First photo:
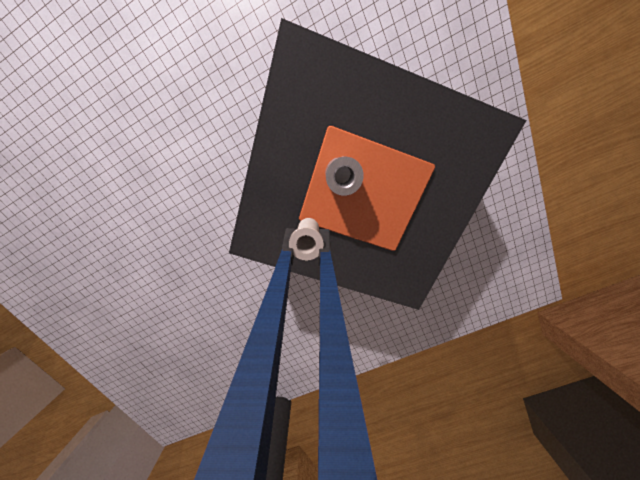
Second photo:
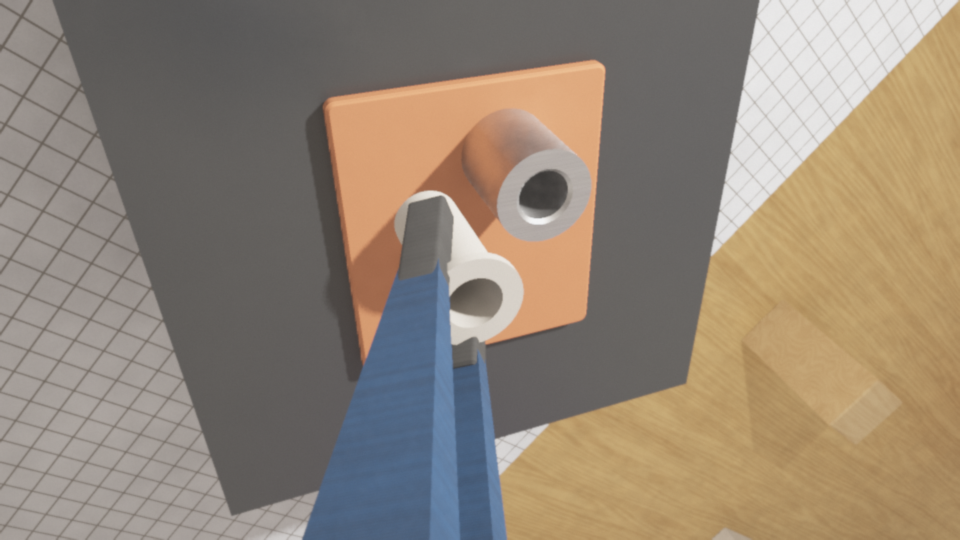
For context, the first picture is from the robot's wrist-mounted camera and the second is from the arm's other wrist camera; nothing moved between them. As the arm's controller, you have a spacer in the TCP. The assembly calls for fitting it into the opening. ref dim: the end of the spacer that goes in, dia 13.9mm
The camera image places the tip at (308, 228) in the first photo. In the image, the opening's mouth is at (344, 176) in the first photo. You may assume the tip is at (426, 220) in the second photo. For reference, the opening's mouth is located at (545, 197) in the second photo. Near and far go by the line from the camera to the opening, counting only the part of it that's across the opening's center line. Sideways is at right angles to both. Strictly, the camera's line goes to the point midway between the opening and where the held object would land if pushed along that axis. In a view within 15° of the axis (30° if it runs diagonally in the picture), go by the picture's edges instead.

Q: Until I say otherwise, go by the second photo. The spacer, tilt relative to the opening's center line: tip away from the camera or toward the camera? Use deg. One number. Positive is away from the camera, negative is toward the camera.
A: 0

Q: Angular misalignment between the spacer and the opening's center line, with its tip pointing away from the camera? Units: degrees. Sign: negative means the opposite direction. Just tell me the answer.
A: 0

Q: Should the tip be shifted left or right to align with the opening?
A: right

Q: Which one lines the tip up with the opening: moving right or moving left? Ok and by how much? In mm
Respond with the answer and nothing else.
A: 25.6 mm right

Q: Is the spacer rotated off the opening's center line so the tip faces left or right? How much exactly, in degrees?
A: 0°

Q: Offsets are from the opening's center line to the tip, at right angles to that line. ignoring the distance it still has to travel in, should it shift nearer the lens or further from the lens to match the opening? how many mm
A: further from the lens, 31.6 mm
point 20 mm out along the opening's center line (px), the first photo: (347, 178)
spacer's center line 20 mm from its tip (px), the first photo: (307, 237)
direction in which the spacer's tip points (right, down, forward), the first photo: [0.00, -0.33, 0.94]
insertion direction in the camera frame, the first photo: [0.00, -0.33, 0.94]
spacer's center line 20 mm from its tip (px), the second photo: (455, 270)
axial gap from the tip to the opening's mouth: 22.9 mm
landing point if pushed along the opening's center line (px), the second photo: (399, 174)
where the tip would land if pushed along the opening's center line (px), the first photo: (310, 219)

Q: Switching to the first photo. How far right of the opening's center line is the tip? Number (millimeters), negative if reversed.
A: -25.3

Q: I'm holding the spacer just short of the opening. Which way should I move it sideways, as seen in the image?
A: Right.
